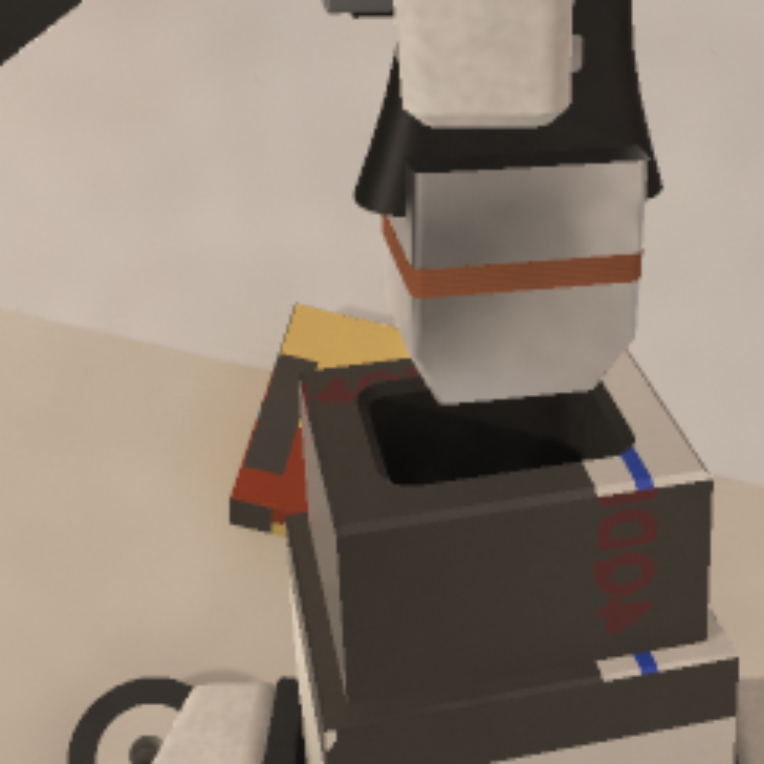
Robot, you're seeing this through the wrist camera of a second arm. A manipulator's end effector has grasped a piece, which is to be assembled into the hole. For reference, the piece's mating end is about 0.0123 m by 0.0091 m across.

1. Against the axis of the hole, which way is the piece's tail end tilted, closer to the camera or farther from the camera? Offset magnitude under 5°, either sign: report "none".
none

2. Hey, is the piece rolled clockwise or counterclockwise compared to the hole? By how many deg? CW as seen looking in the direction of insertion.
Counterclockwise, 1°

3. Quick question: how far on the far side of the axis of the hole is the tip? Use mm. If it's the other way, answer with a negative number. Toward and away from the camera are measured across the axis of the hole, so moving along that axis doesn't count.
-5.4

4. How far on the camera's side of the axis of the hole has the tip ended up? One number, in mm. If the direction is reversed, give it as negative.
5.4

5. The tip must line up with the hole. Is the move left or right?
Left

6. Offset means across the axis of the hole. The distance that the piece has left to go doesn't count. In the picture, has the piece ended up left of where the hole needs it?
No

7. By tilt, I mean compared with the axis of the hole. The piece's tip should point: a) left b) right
b

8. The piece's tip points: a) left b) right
a
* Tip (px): [503, 368]
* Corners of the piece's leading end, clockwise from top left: [414, 348], [563, 335], [596, 389], [438, 405]
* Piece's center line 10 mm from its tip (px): [510, 202]
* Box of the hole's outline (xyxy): [363, 361, 630, 482]
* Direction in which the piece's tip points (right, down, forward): [-0.04, 0.93, 0.36]
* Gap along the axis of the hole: 6.4 mm
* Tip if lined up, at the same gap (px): [490, 324]
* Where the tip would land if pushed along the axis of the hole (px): [505, 466]
